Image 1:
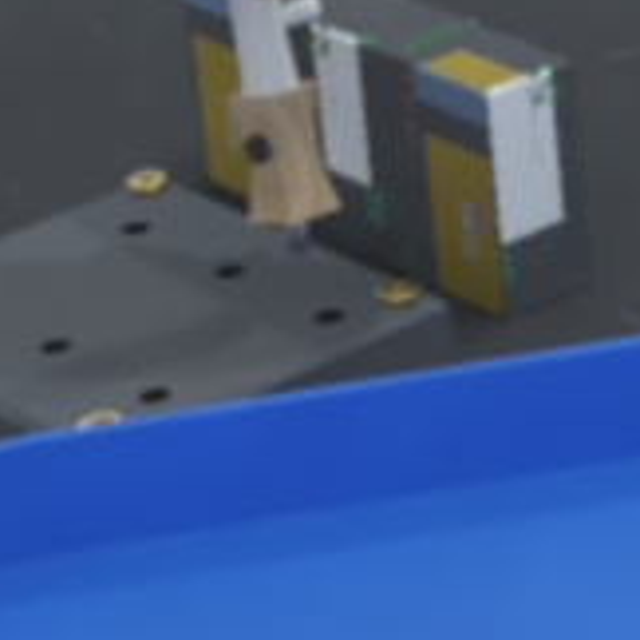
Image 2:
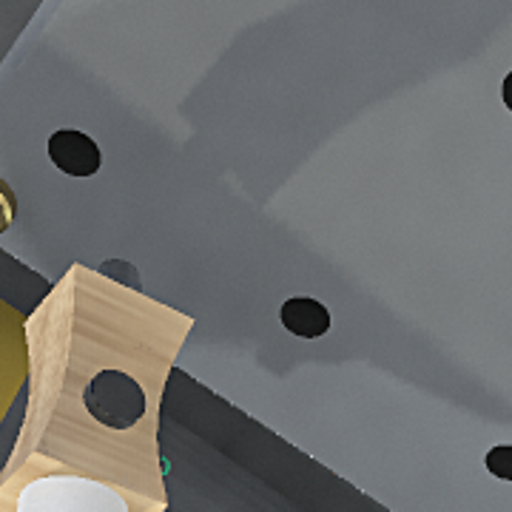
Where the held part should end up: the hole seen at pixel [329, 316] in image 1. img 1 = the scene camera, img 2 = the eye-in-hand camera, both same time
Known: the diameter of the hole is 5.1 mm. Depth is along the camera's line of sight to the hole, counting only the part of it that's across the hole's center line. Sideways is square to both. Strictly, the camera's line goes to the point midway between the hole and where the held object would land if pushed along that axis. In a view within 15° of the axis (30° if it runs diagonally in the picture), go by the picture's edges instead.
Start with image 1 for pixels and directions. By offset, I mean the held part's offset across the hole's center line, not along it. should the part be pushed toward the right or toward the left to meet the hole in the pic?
toward the right
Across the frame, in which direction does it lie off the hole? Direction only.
left
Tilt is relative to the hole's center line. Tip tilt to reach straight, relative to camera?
12.5° away from the camera.
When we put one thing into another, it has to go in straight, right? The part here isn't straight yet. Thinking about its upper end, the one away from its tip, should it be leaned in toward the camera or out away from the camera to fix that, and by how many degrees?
In toward the camera, 12.5 degrees.
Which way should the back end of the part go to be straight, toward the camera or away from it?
Toward the camera, by 12.5°.
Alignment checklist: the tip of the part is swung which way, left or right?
right
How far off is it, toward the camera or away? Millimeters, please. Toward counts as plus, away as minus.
-8.9 mm
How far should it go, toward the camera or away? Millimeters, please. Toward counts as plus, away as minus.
+8.9 mm
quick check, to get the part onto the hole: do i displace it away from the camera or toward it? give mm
toward the camera, 8.9 mm
